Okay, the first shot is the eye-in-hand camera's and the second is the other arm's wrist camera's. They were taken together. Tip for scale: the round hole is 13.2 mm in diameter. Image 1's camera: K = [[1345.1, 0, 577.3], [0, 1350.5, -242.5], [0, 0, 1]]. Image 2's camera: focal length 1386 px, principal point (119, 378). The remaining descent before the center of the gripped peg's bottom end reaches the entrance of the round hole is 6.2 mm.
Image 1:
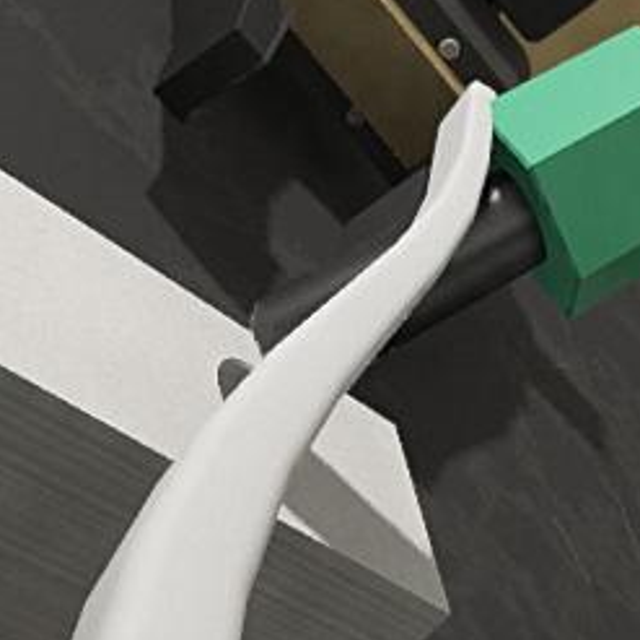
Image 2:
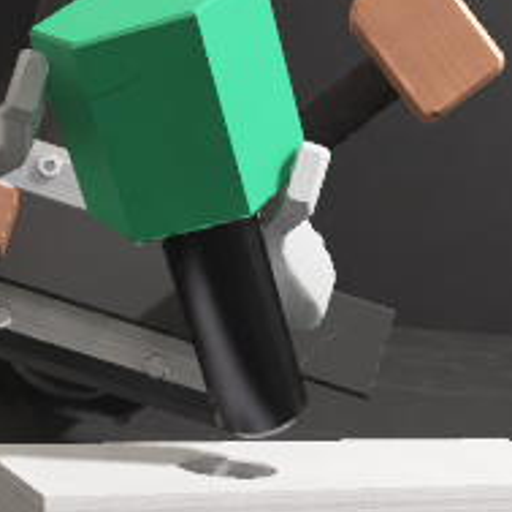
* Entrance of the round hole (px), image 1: (258, 408)
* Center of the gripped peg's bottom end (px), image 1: (264, 359)
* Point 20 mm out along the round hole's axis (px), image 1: (382, 295)
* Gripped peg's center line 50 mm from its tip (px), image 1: (619, 159)
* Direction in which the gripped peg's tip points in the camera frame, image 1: [-0.85, 0.35, -0.40]
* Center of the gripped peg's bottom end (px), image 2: (265, 419)
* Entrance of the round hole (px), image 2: (226, 466)
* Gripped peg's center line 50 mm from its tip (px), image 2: (165, 80)
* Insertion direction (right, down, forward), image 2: [-0.07, 0.99, 0.15]
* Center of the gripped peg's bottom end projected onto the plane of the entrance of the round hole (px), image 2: (261, 463)
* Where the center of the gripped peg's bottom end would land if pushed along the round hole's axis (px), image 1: (224, 395)
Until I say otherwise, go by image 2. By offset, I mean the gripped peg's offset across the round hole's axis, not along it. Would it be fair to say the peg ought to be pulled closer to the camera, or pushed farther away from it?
pulled
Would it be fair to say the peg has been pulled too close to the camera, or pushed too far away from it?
pushed
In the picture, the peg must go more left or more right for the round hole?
More left
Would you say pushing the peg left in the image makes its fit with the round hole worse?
No
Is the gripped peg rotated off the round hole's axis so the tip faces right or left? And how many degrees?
Right, 18 degrees
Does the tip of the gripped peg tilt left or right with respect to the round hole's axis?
Right
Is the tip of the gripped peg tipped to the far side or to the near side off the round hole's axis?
Far side
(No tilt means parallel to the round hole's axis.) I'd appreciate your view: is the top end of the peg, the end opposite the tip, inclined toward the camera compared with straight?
Yes
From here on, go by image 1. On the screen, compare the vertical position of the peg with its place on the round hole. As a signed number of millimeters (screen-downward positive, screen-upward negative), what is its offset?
-3.8 mm
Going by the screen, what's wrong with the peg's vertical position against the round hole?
It's high
